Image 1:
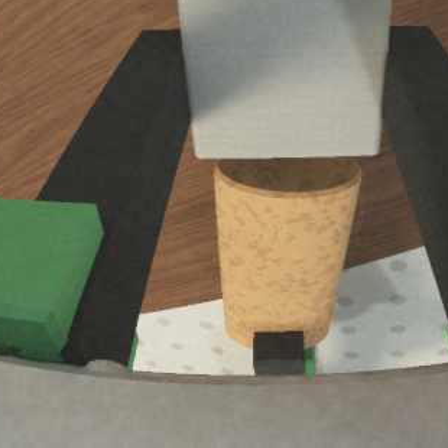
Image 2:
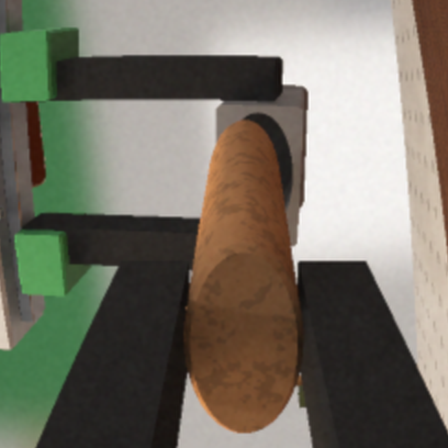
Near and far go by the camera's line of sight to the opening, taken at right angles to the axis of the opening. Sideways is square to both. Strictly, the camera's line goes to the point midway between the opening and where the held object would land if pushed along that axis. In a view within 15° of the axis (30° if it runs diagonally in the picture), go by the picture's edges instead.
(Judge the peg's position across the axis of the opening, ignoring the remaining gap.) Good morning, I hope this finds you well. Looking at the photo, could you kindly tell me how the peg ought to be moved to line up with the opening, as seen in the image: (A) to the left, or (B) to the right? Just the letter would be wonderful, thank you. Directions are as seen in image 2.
B
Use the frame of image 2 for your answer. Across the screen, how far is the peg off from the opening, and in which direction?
3.2 mm to the left
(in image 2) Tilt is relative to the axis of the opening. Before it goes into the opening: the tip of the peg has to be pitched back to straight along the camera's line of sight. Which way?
Away from the lens
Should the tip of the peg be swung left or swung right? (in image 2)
It should be swung right.
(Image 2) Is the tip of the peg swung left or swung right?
It's swung left.
